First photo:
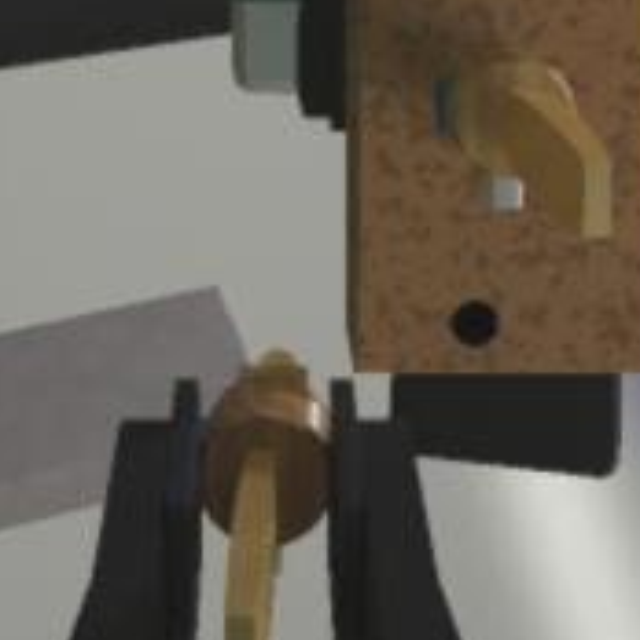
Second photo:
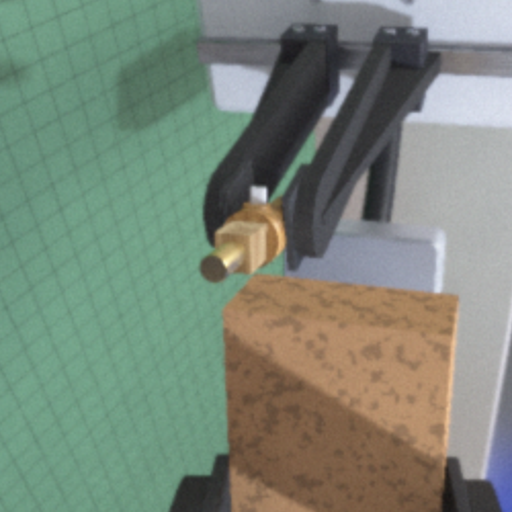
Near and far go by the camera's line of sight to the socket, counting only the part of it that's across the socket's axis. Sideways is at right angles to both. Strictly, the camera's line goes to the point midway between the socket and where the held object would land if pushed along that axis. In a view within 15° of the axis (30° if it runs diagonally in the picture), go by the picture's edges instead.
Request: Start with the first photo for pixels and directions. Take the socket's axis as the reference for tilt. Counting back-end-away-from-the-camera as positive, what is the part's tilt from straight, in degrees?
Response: -6.3 degrees

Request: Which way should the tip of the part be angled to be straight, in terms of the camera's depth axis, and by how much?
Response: Toward the camera, 6.3°

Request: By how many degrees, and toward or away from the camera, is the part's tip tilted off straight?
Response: 6.3 degrees, away from the camera.

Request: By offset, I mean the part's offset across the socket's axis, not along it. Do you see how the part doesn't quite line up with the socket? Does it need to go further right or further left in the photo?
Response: It needs to go further right.

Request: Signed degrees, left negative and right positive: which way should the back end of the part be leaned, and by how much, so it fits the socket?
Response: +1.5°

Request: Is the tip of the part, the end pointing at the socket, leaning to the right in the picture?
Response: Yes

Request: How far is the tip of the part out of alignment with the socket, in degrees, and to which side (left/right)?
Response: 1.5 degrees, right
